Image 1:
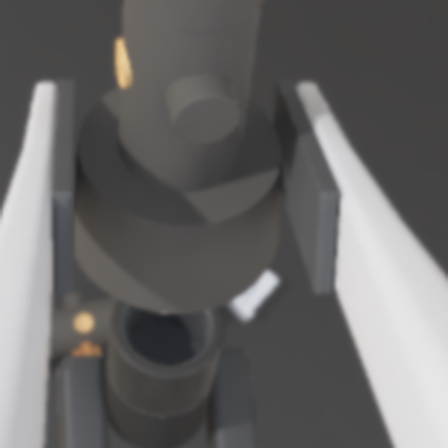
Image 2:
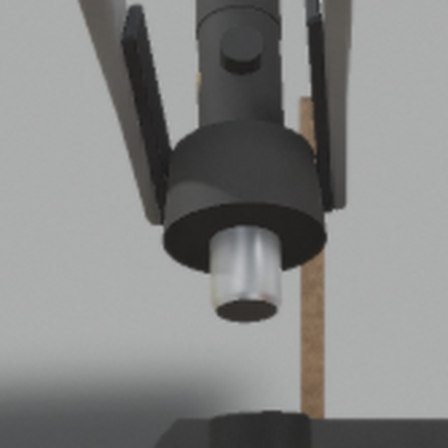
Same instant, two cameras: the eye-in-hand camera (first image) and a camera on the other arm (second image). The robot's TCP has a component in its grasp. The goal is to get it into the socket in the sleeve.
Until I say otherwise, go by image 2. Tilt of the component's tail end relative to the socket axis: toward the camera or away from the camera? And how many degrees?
away, 8°

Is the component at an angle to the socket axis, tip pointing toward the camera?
yes

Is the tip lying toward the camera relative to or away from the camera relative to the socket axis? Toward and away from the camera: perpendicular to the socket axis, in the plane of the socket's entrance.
toward
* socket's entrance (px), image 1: (167, 324)
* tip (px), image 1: (167, 283)
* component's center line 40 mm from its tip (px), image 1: (189, 26)
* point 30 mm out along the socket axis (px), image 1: (186, 194)
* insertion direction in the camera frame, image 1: [-0.02, 0.63, 0.78]
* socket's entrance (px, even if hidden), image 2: (259, 417)
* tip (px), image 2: (246, 311)
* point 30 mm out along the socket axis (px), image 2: (252, 206)
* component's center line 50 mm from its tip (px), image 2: (238, 12)
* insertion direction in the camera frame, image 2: [0.03, 0.98, -0.21]
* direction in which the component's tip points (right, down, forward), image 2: [0.03, 0.94, -0.34]
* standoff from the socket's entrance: 14.3 mm
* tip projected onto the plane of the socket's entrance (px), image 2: (250, 416)
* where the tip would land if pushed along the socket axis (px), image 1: (159, 339)

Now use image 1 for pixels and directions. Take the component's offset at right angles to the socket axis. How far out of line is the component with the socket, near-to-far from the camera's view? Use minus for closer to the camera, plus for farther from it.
-2.2 mm
